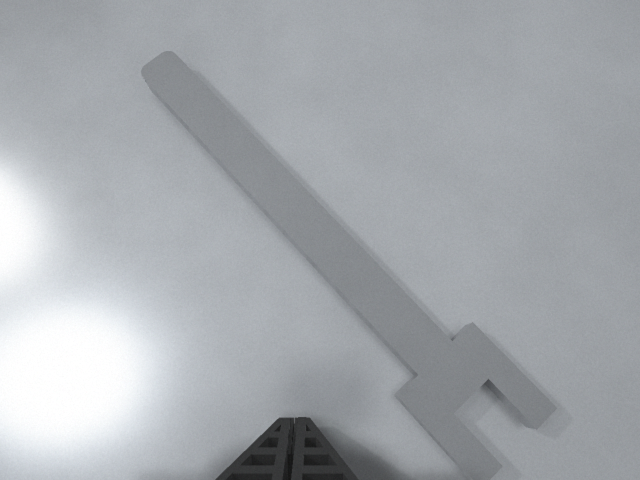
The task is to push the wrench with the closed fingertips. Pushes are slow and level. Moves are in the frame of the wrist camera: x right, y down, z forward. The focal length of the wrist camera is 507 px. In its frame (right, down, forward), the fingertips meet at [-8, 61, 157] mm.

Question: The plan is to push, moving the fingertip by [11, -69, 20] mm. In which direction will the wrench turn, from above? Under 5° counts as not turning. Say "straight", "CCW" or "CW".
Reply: straight
